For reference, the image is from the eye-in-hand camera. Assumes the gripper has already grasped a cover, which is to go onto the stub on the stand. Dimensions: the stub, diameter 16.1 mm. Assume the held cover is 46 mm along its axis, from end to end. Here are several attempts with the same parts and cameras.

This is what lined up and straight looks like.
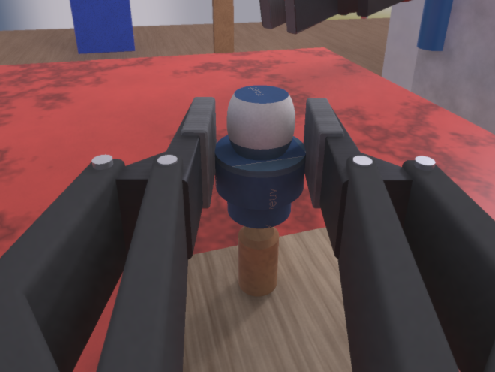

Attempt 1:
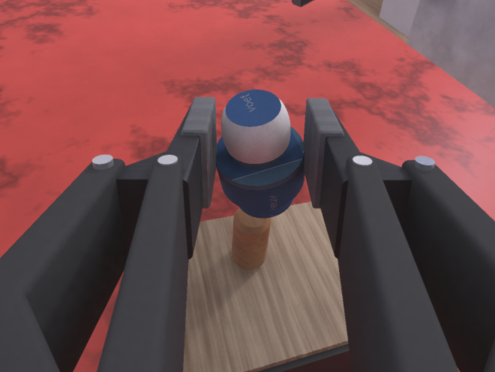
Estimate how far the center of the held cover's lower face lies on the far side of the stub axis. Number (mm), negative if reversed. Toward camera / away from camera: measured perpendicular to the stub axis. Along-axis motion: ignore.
0.5
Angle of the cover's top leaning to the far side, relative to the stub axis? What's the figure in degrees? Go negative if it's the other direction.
-9
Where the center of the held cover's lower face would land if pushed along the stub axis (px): (262, 216)

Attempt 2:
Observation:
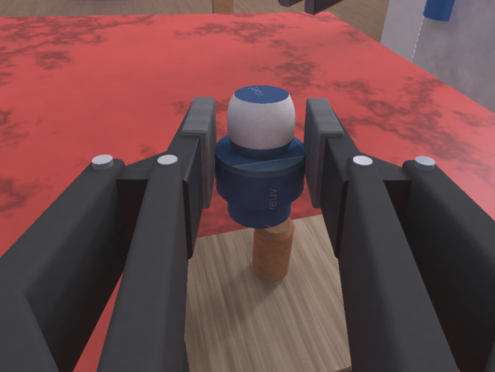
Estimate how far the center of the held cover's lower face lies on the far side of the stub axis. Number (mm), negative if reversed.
-3.8
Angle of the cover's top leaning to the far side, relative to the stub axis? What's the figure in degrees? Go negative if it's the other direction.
6
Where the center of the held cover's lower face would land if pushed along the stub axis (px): (257, 227)

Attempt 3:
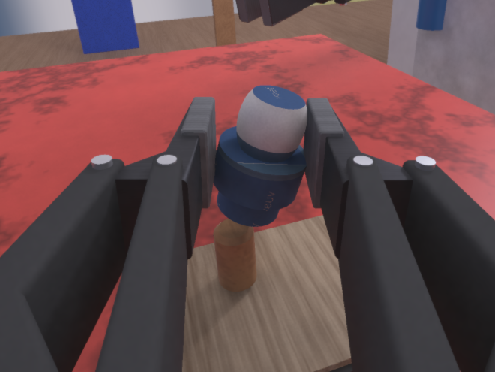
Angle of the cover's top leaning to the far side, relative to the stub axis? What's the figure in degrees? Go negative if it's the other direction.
-3
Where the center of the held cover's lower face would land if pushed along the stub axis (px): (249, 226)

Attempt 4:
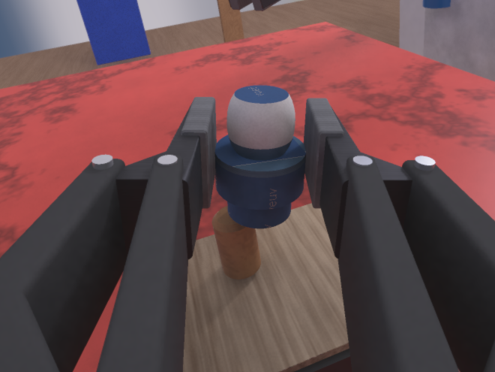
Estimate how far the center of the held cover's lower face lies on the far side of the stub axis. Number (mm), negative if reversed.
-2.7
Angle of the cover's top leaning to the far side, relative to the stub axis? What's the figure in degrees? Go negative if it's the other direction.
1
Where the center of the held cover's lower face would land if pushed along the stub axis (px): (260, 212)

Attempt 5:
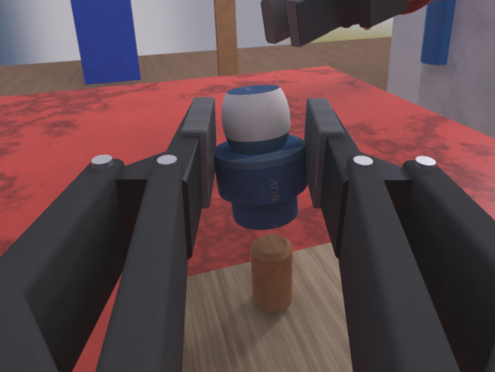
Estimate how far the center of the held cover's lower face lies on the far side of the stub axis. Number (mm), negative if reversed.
-0.4
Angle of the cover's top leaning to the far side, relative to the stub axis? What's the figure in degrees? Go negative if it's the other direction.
6
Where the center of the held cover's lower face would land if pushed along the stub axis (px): (266, 244)

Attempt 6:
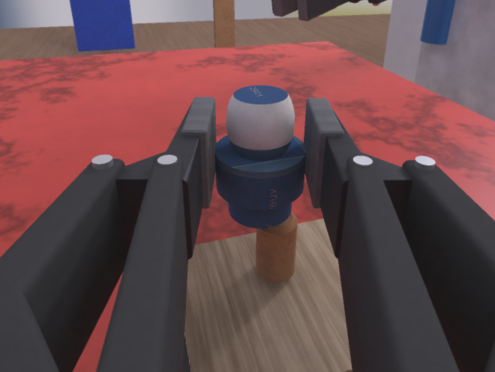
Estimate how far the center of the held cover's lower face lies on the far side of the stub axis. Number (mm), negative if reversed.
-0.3
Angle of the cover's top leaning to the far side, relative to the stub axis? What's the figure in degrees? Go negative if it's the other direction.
-1
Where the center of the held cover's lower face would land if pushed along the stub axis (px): (259, 216)

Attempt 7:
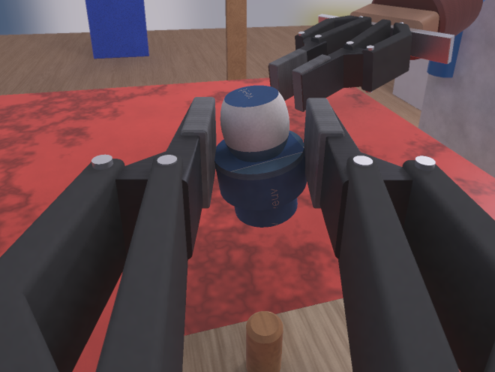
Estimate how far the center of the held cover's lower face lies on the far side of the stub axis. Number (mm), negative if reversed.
4.6
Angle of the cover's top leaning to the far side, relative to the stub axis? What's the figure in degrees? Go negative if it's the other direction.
-3
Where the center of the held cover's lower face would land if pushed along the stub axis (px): (263, 314)
